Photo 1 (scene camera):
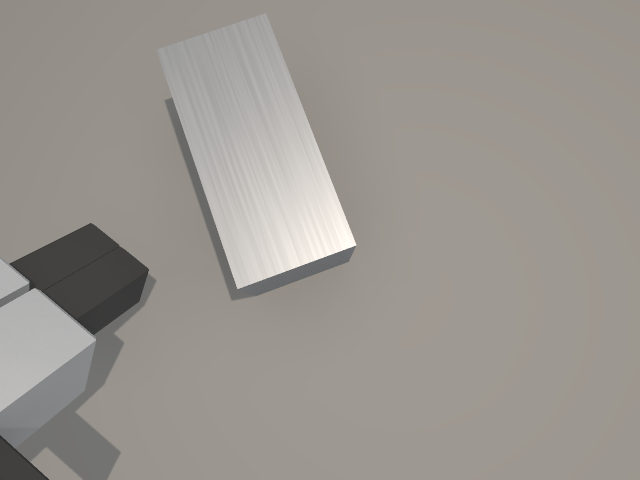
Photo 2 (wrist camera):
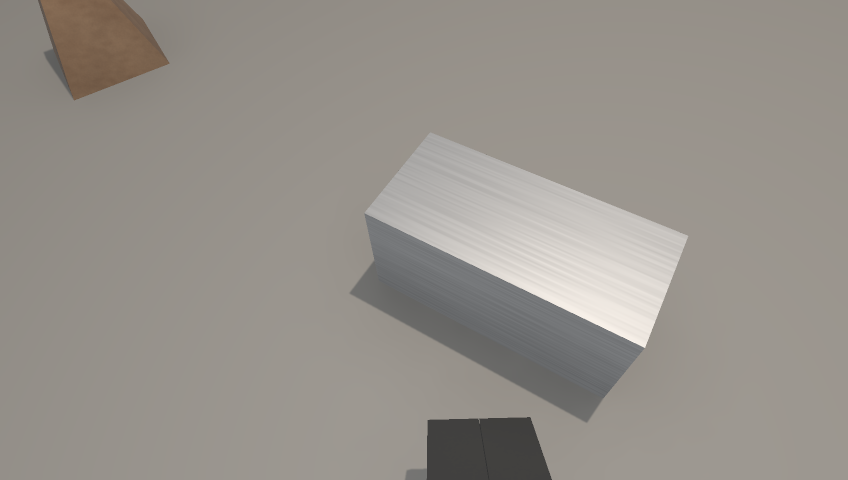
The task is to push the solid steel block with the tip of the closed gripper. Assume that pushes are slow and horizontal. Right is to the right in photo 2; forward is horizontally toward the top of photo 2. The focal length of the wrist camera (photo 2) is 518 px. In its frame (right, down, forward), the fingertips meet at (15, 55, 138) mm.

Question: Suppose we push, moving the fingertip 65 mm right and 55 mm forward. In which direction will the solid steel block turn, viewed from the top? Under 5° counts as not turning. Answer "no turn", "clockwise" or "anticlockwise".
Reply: anticlockwise
